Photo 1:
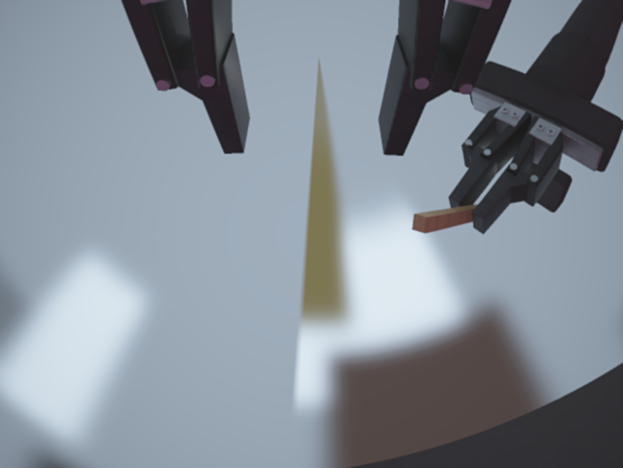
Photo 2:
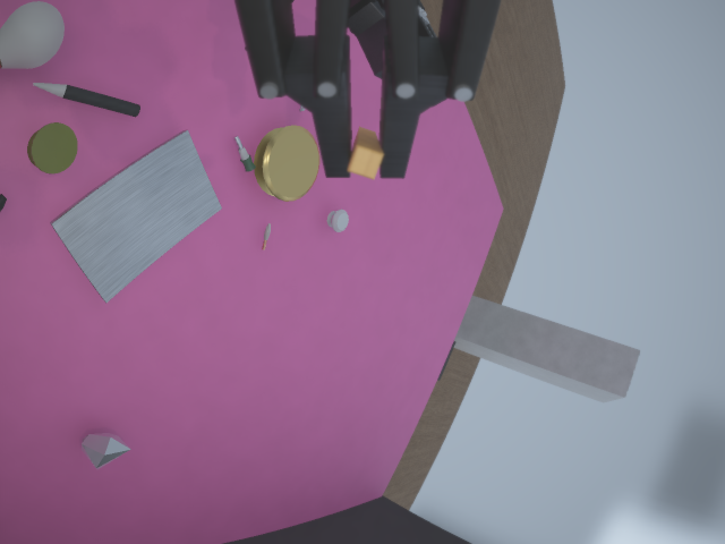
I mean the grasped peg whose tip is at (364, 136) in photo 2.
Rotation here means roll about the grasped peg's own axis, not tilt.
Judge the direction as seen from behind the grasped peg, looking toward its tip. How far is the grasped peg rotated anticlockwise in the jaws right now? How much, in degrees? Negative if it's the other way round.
-19
